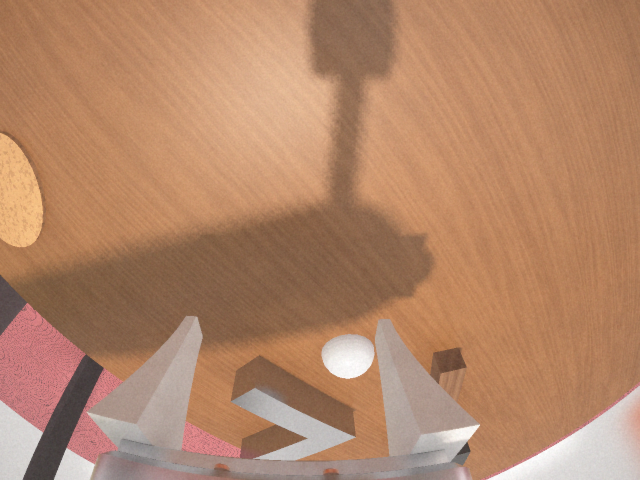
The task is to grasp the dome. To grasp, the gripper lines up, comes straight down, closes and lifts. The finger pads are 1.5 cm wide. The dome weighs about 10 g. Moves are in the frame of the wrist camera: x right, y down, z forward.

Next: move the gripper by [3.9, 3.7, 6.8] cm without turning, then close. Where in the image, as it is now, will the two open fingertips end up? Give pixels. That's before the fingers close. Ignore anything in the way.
[291, 354] and [412, 351]

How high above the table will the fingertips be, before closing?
1.3 cm

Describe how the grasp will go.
It slips out of the fingers as they lift.
